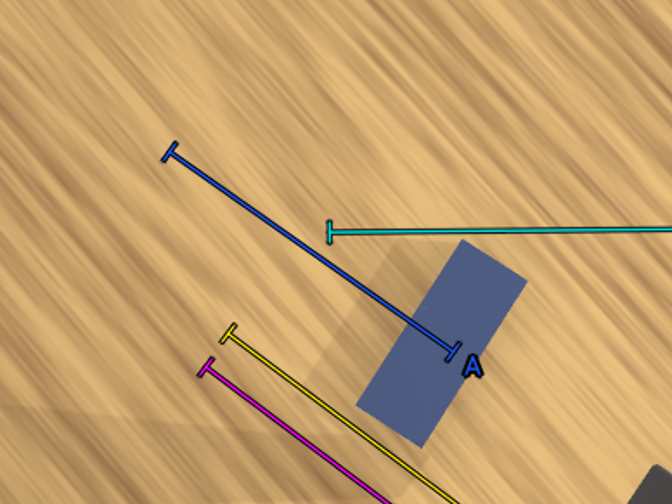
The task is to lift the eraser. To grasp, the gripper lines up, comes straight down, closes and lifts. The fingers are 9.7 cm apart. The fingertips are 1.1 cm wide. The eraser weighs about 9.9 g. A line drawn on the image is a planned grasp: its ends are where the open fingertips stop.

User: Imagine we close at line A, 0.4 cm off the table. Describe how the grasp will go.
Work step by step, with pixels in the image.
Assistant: Open fingertips: (169, 152) and (453, 351)
Way in: a finger hits the eraser at (470, 335).
Answer: A finger hits the eraser on the way in.
